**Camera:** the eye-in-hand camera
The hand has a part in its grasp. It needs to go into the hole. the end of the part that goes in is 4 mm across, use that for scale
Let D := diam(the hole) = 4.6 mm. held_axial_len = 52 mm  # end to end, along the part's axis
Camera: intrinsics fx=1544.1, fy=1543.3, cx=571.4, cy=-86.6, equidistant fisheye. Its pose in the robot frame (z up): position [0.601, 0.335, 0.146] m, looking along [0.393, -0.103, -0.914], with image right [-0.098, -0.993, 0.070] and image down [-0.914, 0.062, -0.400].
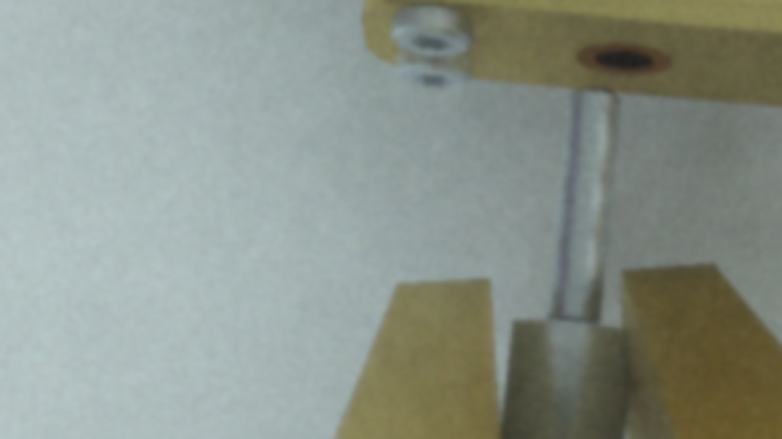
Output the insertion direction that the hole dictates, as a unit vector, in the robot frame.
[0.98, -0.17, 0.00]

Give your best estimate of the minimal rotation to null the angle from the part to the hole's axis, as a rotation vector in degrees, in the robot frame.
[1, 3, 1]

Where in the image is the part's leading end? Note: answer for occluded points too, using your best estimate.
(595, 90)

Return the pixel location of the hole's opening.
(624, 59)

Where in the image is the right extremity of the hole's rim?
(653, 61)

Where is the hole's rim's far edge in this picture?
(623, 68)

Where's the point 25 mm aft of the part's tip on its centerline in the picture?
(564, 421)

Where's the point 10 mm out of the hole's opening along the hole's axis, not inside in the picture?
(615, 185)

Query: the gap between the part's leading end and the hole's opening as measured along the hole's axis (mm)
3.0 mm

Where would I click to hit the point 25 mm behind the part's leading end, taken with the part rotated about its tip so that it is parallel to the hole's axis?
(570, 421)

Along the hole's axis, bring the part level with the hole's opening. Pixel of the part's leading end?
(598, 52)
